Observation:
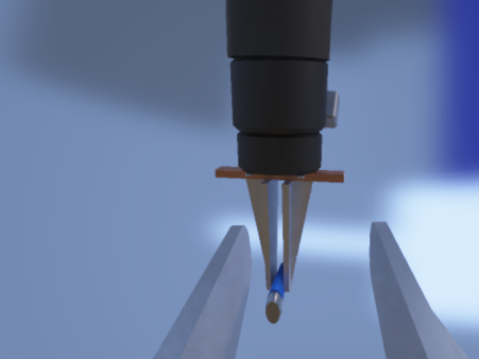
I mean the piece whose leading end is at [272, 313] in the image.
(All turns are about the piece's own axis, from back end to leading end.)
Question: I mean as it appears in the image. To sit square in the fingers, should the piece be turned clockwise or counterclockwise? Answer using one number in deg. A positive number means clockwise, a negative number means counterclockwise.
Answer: -5

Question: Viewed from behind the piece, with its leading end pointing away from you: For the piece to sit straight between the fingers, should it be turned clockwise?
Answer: yes

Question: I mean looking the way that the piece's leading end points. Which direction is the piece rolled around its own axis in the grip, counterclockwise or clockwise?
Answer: counterclockwise
